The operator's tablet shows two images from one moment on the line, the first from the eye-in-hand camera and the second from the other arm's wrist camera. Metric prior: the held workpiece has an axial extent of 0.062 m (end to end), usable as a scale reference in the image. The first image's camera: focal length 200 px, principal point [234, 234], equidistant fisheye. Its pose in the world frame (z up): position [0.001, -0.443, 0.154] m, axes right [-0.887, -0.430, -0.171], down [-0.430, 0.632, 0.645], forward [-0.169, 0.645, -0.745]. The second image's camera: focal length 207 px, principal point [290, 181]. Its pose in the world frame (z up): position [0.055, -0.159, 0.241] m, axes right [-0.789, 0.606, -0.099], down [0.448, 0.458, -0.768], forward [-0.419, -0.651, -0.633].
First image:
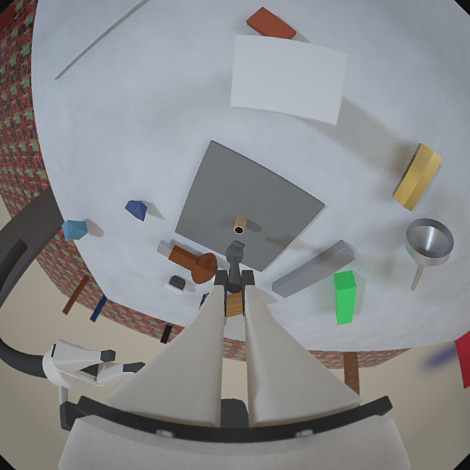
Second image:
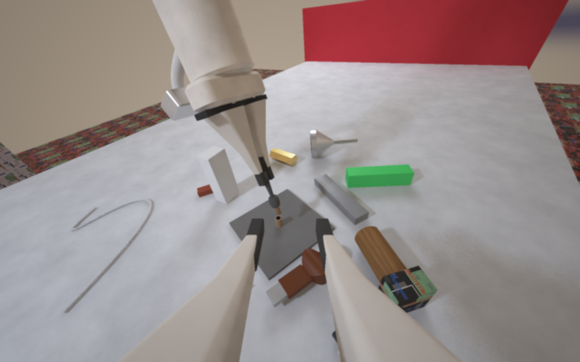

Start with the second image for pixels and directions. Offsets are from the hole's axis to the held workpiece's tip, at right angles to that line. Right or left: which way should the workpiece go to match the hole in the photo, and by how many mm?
Left, 2.5 mm

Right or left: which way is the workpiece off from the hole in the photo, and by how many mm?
Right, 2.5 mm

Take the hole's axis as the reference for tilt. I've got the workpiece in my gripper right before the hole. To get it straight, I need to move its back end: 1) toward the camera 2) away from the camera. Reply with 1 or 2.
1

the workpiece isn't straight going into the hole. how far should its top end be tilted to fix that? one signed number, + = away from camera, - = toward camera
-20°

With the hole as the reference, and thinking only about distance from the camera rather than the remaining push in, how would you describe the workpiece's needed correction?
Further from the camera

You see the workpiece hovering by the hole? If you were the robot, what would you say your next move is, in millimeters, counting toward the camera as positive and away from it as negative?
-4.2 mm

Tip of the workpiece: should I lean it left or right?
Left.

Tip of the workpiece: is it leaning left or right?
Right.

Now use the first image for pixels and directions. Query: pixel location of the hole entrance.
[238, 230]

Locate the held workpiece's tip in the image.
[234, 243]

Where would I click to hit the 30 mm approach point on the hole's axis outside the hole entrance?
[232, 254]

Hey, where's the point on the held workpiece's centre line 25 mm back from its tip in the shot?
[234, 257]

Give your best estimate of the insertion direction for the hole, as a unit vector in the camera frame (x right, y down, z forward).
[0.17, -0.64, 0.75]

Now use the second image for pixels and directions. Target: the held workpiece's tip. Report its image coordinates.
[279, 213]

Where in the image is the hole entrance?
[278, 217]

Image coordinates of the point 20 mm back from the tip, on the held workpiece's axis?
[274, 201]

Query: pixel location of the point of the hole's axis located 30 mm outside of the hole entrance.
[275, 202]

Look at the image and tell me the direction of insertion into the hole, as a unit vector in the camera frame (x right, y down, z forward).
[0.10, 0.77, 0.63]

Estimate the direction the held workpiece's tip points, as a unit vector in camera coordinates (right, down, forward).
[0.32, 0.88, 0.35]

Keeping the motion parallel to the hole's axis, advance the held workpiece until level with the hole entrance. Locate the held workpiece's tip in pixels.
[280, 219]

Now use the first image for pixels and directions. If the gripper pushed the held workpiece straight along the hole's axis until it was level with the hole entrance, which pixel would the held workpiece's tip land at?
[236, 234]

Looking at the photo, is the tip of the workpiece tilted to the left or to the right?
To the left.
